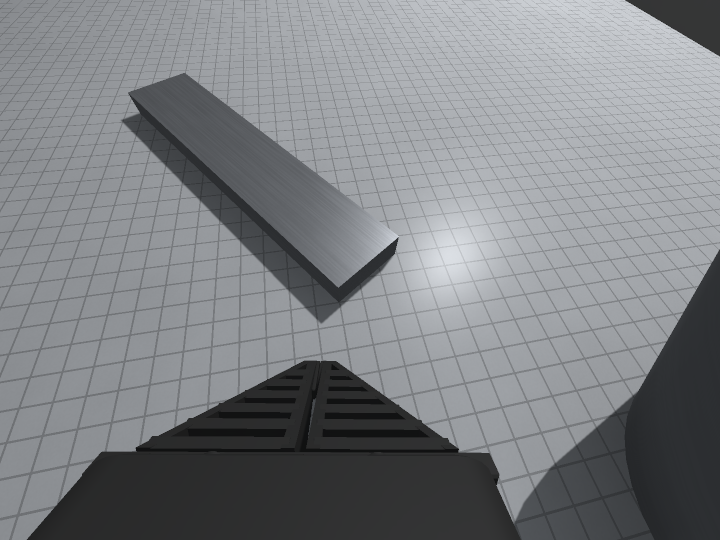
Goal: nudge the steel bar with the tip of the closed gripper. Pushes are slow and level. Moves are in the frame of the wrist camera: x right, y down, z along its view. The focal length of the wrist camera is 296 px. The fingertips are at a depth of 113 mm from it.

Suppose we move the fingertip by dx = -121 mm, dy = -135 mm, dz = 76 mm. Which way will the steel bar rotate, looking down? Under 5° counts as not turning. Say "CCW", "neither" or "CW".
neither

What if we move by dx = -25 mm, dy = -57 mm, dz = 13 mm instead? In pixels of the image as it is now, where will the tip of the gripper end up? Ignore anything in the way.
[265, 222]

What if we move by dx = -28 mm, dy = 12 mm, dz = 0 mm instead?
[245, 397]

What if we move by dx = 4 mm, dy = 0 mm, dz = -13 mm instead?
[327, 377]

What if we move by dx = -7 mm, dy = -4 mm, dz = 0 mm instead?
[302, 355]

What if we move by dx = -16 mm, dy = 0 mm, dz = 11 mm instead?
[284, 356]
